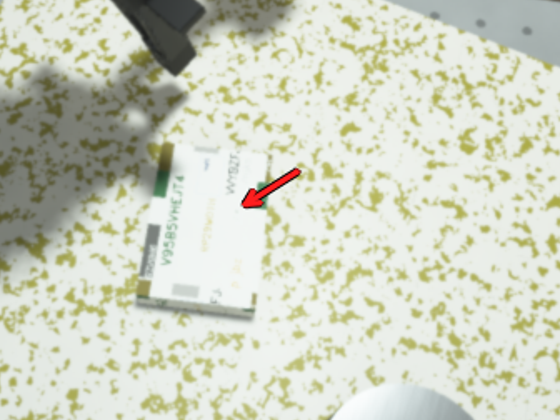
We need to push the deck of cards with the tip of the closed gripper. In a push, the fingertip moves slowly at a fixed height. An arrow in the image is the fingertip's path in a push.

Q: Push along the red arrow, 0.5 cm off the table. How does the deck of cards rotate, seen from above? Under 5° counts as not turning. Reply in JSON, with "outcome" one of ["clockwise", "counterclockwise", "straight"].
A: {"outcome": "counterclockwise"}
